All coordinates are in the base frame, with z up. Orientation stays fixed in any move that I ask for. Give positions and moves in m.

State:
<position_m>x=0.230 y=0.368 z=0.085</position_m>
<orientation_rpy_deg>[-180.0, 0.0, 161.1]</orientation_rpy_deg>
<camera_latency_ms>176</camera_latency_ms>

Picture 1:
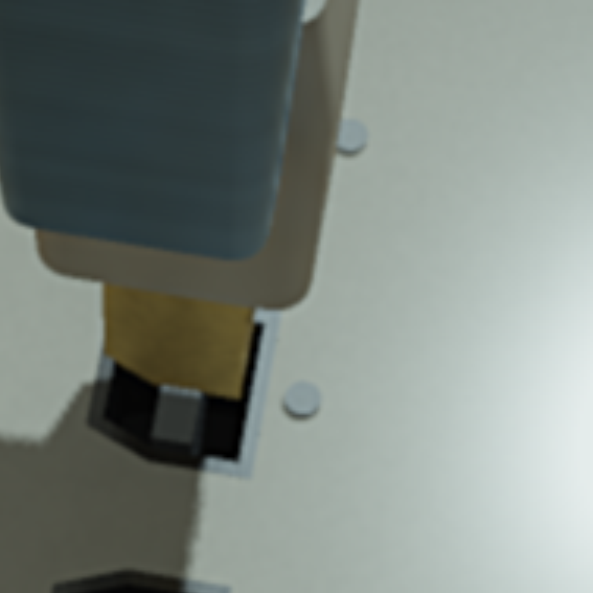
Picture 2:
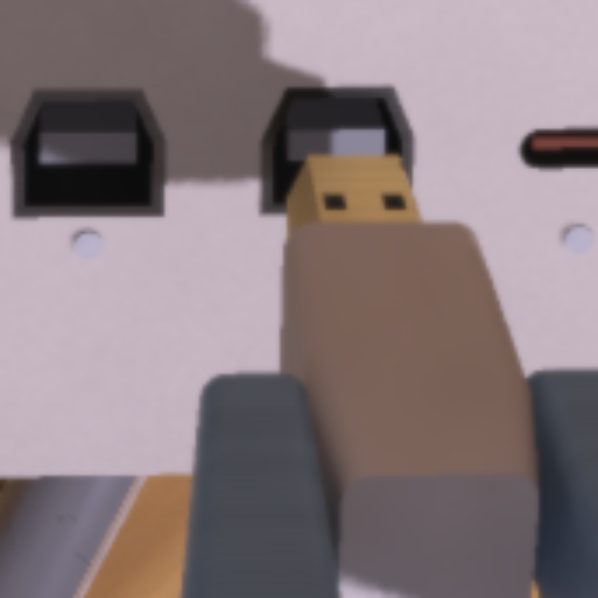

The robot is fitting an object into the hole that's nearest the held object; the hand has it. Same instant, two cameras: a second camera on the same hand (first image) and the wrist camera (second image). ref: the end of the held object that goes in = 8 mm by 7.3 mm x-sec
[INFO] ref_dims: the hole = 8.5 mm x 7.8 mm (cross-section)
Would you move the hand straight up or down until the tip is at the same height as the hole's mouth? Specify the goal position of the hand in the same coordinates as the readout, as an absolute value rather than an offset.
x=0.230 y=0.368 z=0.078
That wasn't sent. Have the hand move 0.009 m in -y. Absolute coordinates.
x=0.230 y=0.359 z=0.085
